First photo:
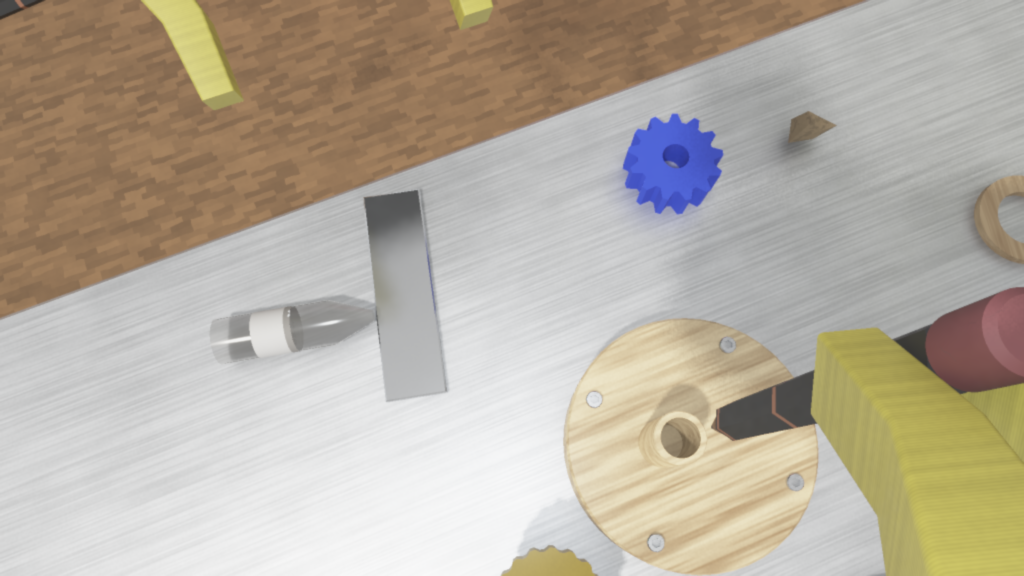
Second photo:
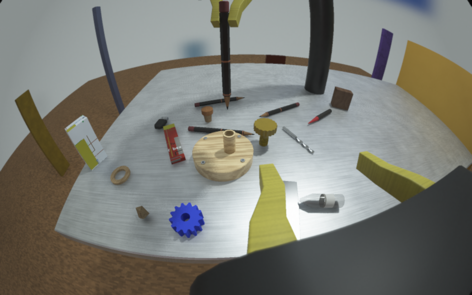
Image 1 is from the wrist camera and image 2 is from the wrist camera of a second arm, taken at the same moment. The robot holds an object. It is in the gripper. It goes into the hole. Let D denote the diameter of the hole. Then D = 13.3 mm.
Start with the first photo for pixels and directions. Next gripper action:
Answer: It's lined up and straight, so guide it straight in.
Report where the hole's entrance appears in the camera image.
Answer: (680, 437)
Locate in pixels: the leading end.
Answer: (712, 427)
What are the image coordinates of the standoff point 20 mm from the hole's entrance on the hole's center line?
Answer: (695, 433)
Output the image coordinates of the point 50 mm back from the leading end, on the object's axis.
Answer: (774, 408)
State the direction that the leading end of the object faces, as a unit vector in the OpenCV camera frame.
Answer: [0.01, 0.27, 0.96]
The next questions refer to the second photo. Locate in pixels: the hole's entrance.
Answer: (229, 133)
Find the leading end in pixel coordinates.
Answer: (227, 109)
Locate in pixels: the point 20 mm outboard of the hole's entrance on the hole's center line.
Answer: (228, 121)
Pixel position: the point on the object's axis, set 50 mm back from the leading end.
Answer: (226, 71)
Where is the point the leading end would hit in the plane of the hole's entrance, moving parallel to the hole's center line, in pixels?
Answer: (228, 133)
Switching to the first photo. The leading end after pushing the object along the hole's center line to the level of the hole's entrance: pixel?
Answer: (682, 436)
